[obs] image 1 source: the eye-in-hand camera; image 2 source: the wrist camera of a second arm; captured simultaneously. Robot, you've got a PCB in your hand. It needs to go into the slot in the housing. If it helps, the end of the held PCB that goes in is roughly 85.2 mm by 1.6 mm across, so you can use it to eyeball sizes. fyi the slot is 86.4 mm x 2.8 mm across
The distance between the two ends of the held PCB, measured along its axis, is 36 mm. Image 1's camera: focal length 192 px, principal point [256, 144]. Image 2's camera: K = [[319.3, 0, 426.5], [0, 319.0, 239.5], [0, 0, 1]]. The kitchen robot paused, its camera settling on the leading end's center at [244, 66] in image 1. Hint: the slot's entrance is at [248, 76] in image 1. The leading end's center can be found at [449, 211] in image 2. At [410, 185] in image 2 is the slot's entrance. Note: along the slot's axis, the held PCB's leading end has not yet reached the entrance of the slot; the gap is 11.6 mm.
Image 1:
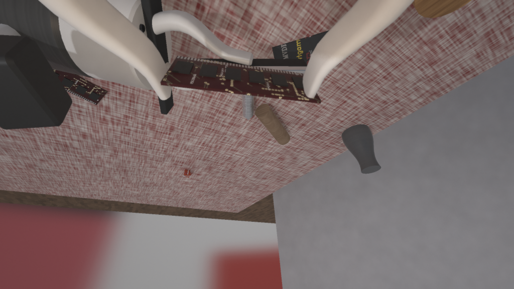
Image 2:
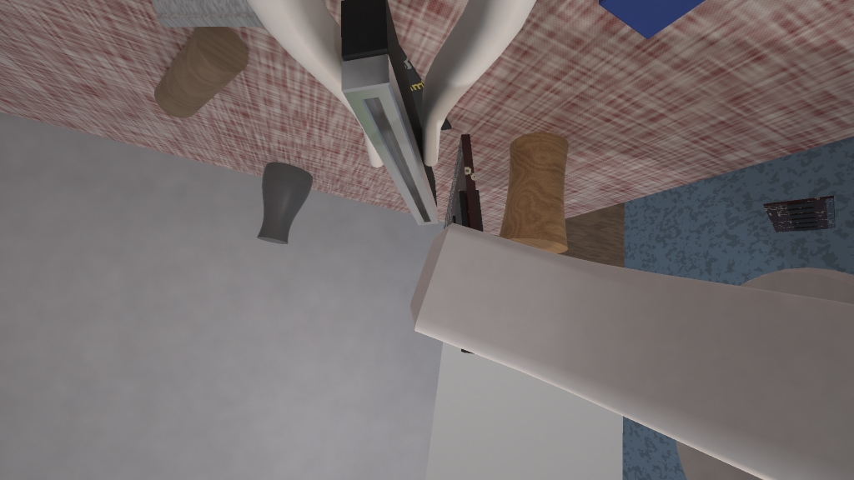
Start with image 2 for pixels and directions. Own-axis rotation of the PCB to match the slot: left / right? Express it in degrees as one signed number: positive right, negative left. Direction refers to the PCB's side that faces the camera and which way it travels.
-7.9

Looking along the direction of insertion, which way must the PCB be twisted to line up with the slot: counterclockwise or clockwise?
counterclockwise

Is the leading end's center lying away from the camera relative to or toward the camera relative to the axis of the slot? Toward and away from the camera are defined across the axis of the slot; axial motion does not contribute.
toward

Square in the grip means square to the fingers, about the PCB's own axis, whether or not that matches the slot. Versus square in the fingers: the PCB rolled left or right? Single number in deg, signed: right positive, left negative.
+7.9
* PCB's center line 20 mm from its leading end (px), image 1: [245, 79]
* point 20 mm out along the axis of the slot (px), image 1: [249, 89]
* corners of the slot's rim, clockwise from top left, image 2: [365, 103], [378, 101], [430, 221], [424, 222]
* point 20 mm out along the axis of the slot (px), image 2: [413, 243]
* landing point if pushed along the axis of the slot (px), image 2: [446, 177]
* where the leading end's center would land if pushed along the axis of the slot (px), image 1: [244, 59]

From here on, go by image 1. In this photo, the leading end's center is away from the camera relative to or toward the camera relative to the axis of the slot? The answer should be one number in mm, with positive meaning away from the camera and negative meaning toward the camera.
-12

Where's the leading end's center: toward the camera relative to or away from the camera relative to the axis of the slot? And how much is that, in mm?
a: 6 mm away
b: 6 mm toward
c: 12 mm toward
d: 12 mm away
c
